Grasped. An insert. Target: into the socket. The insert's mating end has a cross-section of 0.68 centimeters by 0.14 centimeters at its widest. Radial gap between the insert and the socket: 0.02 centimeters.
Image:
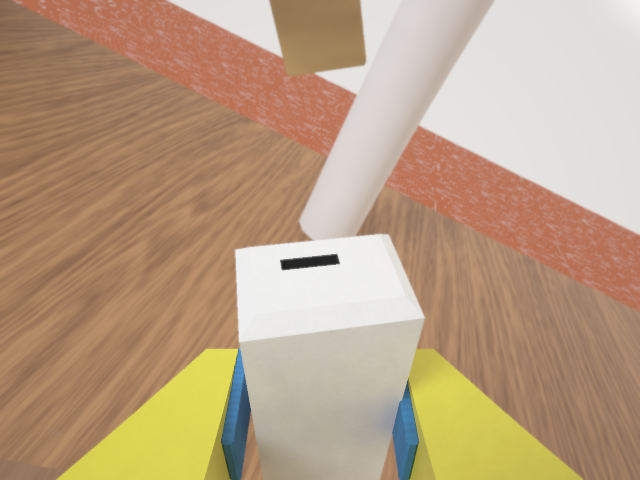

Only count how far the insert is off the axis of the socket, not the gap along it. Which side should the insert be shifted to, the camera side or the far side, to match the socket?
The far side, 1.6 mm.
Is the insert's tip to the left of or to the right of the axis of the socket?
right
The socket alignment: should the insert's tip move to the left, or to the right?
left
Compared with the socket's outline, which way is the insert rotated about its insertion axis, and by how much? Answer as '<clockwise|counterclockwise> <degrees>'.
clockwise 13
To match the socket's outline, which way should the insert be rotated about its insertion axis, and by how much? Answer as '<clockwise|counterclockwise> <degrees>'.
counterclockwise 13
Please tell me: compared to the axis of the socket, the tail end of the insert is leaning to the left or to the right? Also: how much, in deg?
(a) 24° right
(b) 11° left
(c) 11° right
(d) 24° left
b
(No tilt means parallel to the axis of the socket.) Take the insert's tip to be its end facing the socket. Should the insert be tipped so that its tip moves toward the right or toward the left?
Its tip should move toward the left.
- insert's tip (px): (326, 67)
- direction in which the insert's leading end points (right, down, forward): [0.17, 0.70, 0.70]
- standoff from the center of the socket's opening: 24.8 mm
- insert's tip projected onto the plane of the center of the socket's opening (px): (321, 271)
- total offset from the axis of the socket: 2.1 mm
